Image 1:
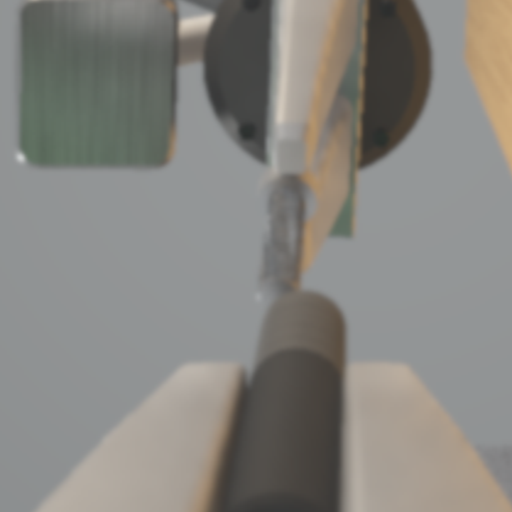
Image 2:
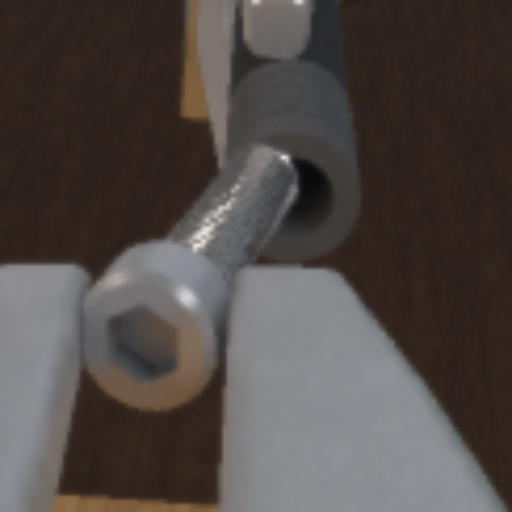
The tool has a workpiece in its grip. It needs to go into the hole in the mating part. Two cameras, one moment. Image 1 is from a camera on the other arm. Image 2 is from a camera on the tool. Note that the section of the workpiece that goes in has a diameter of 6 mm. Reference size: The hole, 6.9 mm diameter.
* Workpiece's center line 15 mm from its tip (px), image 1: [284, 233]
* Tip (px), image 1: [278, 296]
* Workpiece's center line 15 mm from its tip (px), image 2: [205, 257]
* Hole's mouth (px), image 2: [291, 197]
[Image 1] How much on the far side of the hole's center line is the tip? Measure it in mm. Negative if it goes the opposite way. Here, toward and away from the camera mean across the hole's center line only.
-1.9
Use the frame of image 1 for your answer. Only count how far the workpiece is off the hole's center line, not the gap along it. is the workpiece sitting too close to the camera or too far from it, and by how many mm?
too close to the camera, 1.9 mm
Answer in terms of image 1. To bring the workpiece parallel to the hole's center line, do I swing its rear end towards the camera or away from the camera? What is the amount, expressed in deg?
14.6° away
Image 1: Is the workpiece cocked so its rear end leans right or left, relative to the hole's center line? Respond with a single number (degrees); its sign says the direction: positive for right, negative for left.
-3.0
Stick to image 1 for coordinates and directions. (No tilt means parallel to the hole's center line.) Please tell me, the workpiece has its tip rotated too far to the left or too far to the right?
Too far to the right.
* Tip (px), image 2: [262, 179]
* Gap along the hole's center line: 5.3 mm
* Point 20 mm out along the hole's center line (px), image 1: [310, 274]
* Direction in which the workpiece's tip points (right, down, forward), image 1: [0.01, 0.42, -0.91]
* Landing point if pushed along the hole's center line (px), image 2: [262, 153]
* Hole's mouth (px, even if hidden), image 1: [303, 330]
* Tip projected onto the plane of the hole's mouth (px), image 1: [275, 312]
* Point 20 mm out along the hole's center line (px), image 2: [294, 314]
